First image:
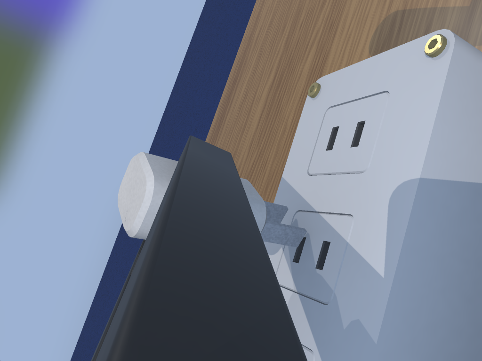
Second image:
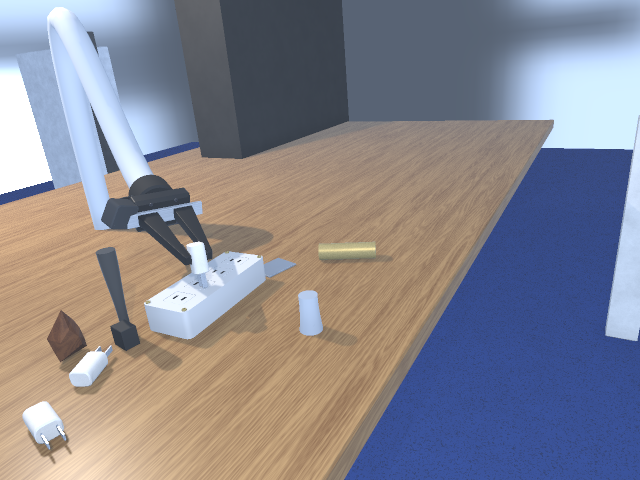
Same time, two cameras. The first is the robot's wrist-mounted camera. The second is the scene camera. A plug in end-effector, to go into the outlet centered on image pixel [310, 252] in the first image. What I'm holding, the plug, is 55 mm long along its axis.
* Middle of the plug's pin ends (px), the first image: [292, 226]
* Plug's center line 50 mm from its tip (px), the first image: [148, 195]
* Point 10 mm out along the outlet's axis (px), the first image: [282, 242]
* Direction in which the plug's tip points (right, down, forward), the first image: [0.83, 0.22, 0.51]
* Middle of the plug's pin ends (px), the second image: [203, 286]
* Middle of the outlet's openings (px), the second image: [200, 284]
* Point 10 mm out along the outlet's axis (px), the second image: [198, 276]
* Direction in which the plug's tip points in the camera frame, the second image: [0.15, 0.97, 0.19]
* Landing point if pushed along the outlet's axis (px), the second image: [203, 287]
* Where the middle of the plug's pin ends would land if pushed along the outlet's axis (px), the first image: [296, 227]

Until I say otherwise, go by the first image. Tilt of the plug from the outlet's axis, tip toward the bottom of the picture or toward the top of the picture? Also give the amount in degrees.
Up, 7 deg

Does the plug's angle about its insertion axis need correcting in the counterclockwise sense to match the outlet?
Yes.

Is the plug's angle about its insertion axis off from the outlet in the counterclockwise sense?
No.

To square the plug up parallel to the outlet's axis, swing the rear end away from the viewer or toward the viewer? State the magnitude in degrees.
Away, 9 deg

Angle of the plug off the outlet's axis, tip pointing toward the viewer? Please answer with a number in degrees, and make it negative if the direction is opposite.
-9

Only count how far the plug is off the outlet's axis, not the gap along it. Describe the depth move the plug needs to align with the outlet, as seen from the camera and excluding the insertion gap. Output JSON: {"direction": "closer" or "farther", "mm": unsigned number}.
{"direction": "closer", "mm": 12.2}

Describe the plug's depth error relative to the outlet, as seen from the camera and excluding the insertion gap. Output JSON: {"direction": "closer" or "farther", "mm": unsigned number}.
{"direction": "farther", "mm": 12.2}

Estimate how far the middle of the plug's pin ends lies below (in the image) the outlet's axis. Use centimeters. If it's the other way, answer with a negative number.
-0.56
